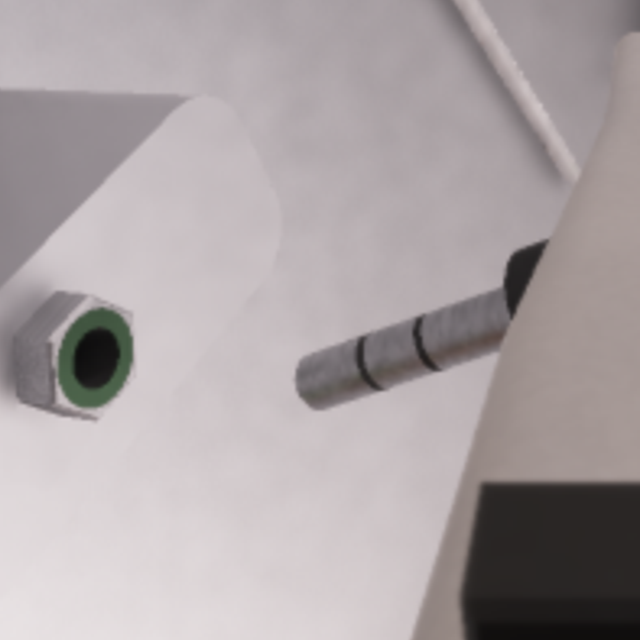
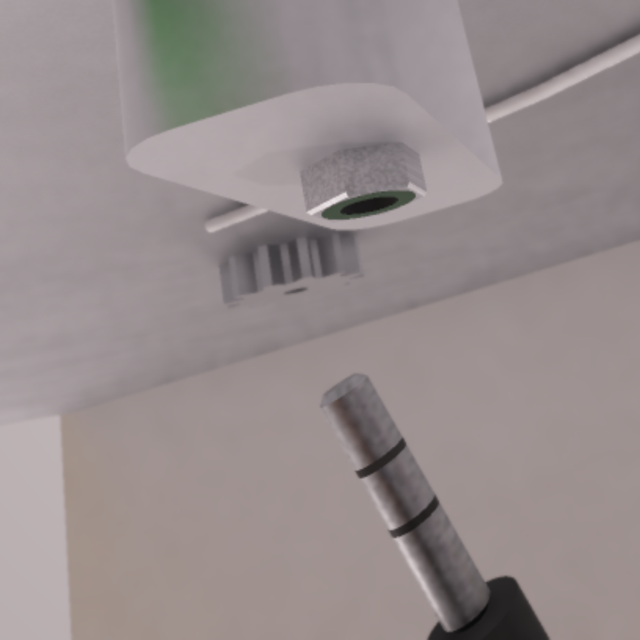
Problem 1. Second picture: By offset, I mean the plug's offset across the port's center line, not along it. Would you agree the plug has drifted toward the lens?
No
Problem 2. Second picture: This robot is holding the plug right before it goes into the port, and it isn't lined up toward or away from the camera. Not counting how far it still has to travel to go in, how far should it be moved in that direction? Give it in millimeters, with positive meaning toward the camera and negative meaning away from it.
+11.6 mm
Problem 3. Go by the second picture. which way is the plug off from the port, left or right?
left
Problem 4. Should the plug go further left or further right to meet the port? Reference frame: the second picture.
right
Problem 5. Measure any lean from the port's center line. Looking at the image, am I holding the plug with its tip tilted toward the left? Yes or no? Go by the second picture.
Yes
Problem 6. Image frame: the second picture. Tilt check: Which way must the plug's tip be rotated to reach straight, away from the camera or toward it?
The tip must be rotated 9° away from the camera.
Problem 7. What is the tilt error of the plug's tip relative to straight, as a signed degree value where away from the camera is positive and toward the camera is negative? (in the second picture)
-9°
